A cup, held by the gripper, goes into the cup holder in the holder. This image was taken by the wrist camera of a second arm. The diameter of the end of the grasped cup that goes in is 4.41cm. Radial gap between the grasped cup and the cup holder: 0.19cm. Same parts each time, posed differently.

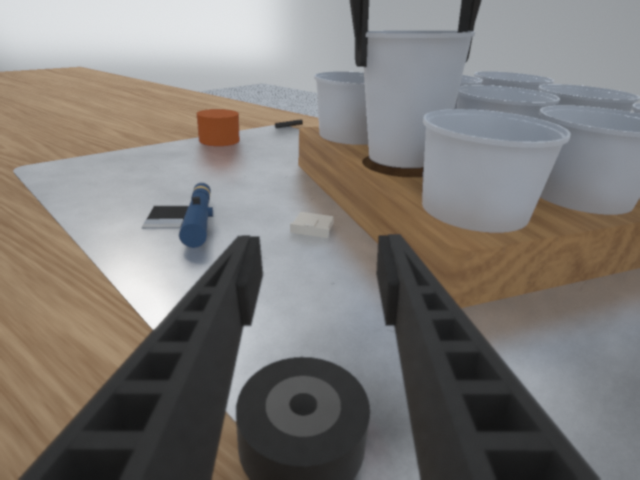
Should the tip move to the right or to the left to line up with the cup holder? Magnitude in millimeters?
Left, 2 mm
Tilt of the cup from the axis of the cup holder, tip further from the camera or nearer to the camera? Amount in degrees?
0 deg
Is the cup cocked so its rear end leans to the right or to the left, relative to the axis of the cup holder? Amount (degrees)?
Left, 3 deg
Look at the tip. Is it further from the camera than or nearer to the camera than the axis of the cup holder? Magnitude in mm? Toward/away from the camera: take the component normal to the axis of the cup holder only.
Nearer, 1 mm
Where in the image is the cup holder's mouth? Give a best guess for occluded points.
[400, 164]
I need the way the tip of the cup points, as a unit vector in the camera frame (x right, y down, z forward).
[0.01, 0.89, 0.46]

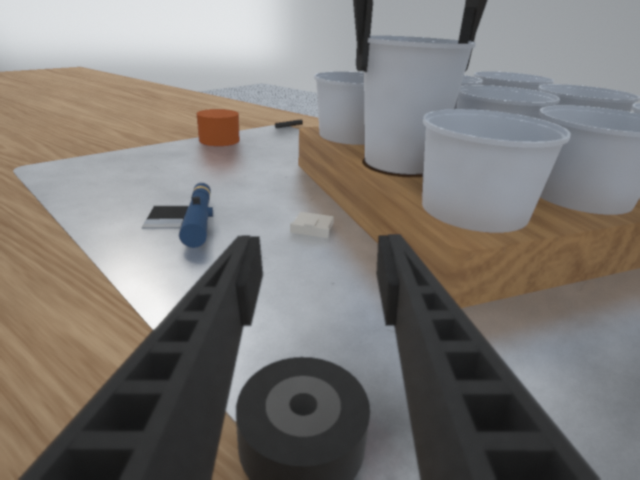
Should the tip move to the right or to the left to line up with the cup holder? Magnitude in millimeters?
0 mm
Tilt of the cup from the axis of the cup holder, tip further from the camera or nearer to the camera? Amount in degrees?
0 deg
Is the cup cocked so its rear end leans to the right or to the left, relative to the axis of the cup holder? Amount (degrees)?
0 deg
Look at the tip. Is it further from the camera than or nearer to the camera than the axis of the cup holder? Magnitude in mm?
0 mm
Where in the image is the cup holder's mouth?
[400, 164]
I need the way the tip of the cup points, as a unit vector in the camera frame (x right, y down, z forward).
[-0.04, 0.88, 0.47]

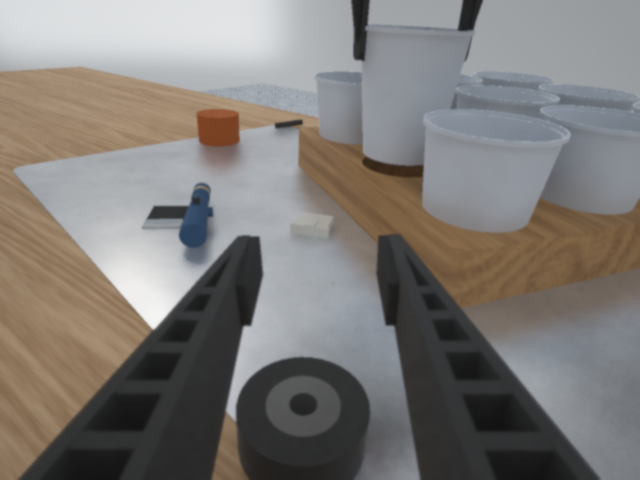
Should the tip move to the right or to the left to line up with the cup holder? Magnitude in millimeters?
Right, 2 mm
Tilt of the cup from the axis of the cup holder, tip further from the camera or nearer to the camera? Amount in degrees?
0 deg
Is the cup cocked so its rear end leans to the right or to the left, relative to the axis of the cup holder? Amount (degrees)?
0 deg
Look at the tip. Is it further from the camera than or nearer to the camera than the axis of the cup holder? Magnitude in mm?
Nearer, 2 mm
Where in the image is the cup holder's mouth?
[400, 164]
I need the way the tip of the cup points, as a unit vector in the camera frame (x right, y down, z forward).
[-0.04, 0.88, 0.47]

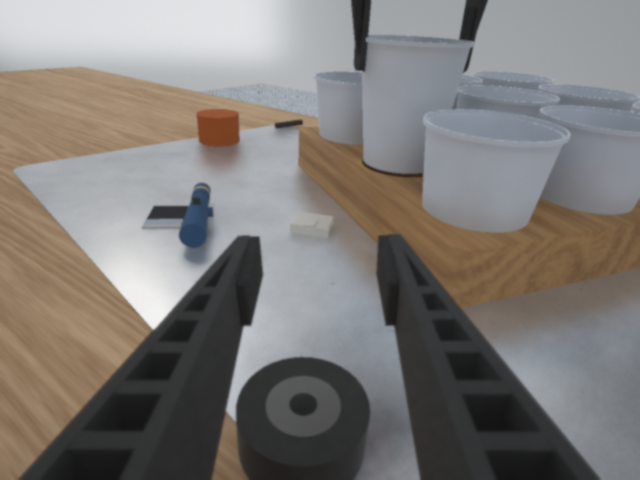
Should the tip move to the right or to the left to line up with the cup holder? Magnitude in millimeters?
Right, 1 mm
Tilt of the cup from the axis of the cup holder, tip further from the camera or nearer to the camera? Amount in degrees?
0 deg
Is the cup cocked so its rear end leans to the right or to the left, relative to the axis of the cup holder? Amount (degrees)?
0 deg
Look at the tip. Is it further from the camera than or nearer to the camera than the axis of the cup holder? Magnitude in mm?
Nearer, 1 mm
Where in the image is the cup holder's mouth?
[400, 164]
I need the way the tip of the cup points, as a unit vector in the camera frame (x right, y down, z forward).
[-0.04, 0.88, 0.47]

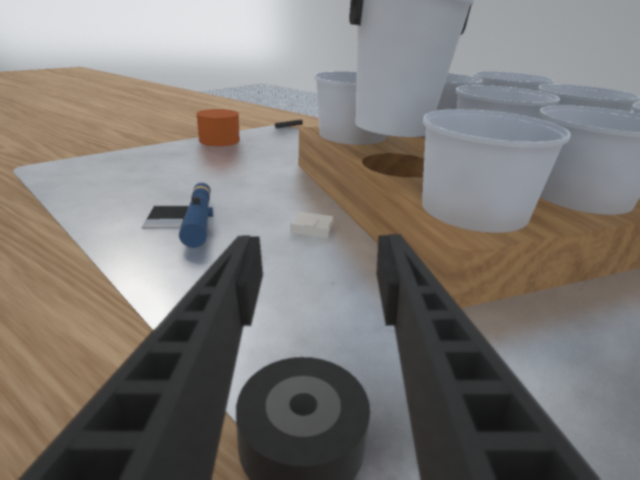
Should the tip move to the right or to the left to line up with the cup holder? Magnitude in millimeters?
Right, 8 mm
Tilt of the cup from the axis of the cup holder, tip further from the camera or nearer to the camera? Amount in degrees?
Nearer, 1 deg
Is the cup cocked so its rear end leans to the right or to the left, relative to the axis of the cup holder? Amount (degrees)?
Right, 2 deg
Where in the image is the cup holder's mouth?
[400, 164]
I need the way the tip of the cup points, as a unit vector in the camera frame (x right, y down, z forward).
[-0.09, 0.89, 0.46]

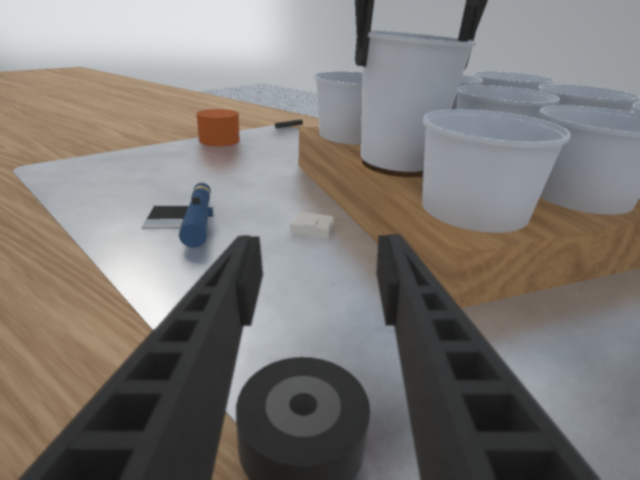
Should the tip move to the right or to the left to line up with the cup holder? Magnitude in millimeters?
Right, 3 mm
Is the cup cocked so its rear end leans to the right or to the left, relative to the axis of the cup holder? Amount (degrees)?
Right, 2 deg
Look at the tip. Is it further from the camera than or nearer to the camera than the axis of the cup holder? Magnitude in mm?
Nearer, 1 mm
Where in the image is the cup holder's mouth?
[400, 164]
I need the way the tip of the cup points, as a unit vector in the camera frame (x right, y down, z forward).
[-0.08, 0.88, 0.47]

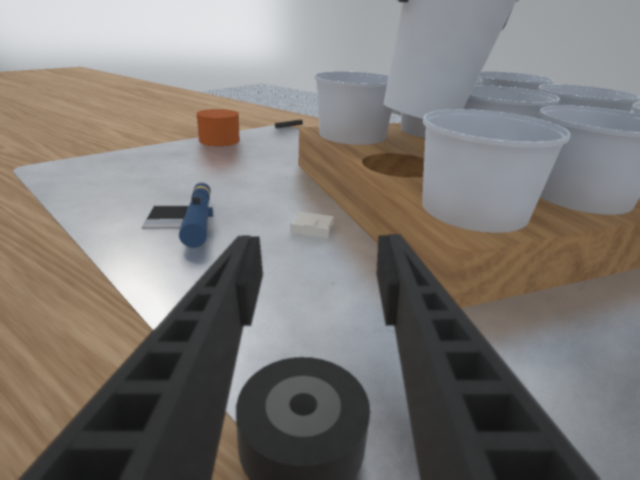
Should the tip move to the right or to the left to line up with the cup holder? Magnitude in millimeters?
Left, 7 mm
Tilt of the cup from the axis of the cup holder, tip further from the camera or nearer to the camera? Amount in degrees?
Nearer, 5 deg
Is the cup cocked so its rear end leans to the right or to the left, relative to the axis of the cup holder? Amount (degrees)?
Right, 10 deg
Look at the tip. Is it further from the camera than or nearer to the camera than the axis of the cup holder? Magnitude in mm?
Further, 4 mm
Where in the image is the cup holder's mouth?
[400, 164]
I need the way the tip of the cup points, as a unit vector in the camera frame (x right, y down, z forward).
[-0.24, 0.88, 0.41]

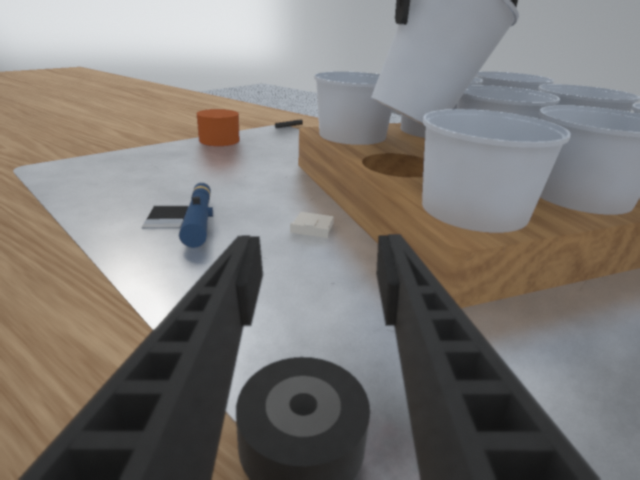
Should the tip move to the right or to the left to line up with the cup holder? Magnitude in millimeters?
Right, 2 mm
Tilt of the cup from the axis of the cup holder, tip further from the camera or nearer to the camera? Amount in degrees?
Nearer, 13 deg
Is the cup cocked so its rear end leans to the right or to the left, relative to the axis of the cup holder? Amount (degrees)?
Right, 21 deg
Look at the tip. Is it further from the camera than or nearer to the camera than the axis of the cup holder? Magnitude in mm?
Further, 2 mm
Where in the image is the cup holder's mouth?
[400, 164]
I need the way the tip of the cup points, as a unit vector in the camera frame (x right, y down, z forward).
[-0.43, 0.85, 0.30]
